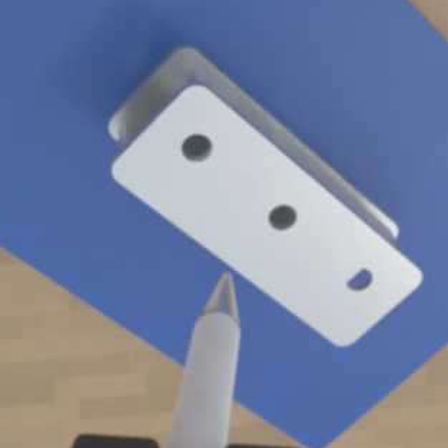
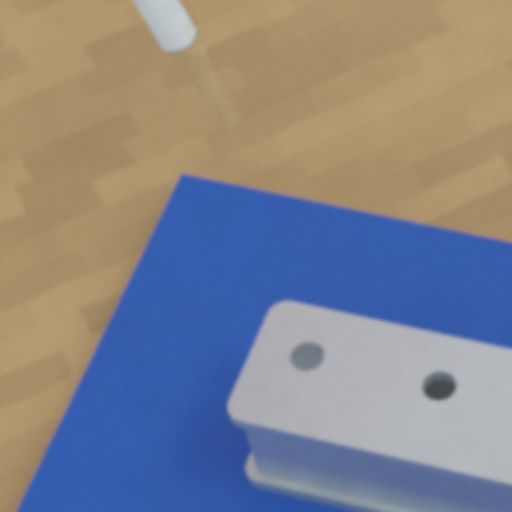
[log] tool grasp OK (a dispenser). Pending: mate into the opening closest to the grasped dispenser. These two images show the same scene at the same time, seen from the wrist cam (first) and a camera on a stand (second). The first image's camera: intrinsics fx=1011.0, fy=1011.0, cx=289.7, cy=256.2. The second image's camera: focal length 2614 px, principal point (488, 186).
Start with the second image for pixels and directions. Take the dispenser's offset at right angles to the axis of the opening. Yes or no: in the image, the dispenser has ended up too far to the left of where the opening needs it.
Yes

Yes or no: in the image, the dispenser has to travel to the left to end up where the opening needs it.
No

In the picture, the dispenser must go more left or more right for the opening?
More right

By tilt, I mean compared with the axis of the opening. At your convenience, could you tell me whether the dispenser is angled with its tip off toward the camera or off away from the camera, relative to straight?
Toward

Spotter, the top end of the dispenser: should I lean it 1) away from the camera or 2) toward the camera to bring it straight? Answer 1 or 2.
2

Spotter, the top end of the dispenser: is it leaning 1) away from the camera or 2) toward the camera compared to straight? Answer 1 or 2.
1

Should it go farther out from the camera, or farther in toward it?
Farther in toward the camera, 8 mm.

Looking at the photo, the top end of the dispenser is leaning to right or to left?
left
